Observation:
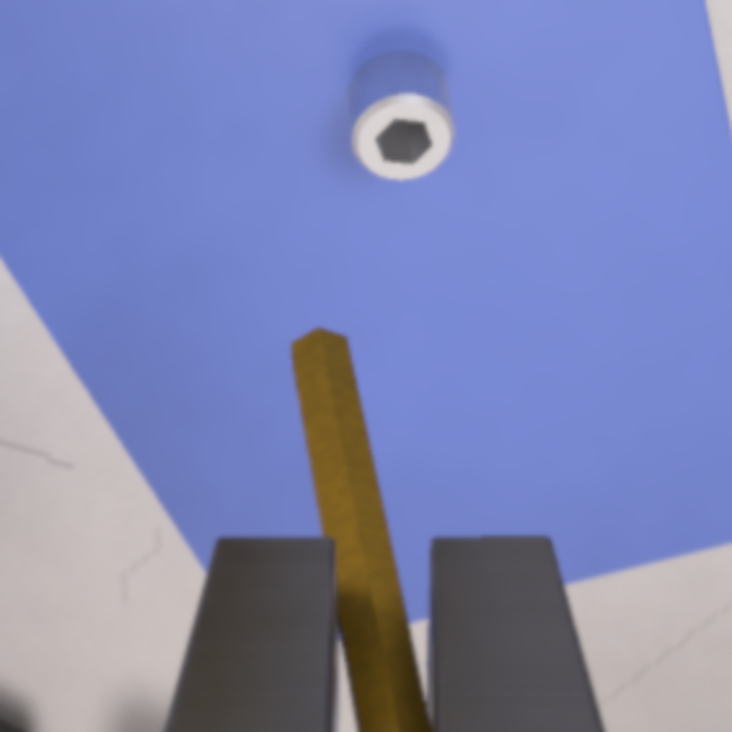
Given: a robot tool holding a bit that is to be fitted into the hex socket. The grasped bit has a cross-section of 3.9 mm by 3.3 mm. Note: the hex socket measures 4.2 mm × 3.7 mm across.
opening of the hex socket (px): (403, 141)
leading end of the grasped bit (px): (319, 349)
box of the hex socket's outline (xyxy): [375, 118, 432, 164]
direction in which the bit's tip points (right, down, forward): [-0.12, -0.72, 0.68]
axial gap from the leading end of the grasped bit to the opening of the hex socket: 24.2 mm
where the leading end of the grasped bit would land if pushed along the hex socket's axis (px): (303, 104)
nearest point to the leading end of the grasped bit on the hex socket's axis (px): (434, 386)
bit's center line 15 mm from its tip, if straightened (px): (331, 543)
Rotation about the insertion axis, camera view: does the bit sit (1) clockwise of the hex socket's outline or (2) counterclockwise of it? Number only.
1
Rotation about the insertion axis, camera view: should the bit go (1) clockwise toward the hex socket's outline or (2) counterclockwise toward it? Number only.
2
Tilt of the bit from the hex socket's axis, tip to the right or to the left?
left
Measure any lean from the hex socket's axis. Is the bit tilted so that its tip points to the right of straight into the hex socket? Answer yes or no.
no
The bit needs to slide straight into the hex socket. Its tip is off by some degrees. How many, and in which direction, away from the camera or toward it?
3 degrees, away from the camera.
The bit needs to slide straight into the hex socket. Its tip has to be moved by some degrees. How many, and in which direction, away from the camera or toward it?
3 degrees, toward the camera.
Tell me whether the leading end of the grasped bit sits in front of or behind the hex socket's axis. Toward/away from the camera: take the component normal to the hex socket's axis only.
in front
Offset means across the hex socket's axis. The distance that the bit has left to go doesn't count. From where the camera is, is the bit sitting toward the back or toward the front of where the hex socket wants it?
front
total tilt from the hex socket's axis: 6°
